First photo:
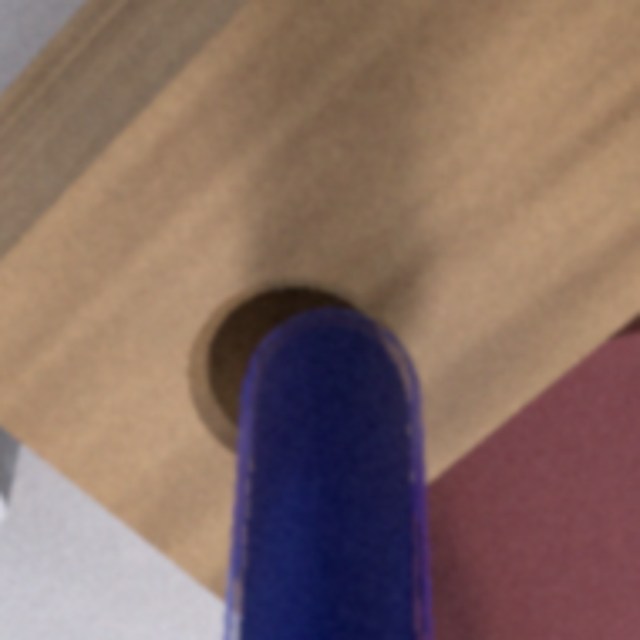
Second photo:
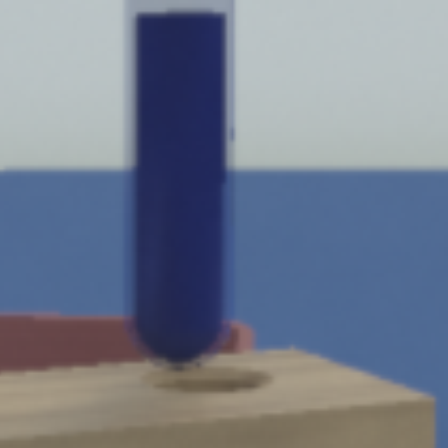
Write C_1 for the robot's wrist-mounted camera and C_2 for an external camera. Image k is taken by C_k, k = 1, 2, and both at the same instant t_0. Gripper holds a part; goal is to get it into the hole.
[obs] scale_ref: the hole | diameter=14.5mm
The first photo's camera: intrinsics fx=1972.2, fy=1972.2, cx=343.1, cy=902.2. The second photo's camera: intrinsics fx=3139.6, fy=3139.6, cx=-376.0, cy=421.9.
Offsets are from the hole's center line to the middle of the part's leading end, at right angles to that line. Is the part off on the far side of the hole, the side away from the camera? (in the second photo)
No

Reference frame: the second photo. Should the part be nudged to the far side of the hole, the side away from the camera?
Yes

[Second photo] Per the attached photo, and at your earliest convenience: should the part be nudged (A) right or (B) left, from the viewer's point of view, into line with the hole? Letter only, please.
A

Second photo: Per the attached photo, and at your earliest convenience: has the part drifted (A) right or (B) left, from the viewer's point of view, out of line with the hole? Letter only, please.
B
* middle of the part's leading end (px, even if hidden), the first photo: (332, 356)
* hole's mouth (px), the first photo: (297, 379)
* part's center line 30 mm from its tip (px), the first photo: (328, 592)
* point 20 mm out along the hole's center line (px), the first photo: (291, 527)
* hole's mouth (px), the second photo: (206, 379)
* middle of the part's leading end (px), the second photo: (178, 368)
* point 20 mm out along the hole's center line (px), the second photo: (207, 226)
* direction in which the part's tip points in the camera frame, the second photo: [0.03, 0.98, 0.21]
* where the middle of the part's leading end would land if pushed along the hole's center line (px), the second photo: (178, 382)
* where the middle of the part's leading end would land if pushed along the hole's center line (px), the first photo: (332, 344)

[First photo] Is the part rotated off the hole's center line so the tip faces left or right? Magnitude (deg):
0 deg
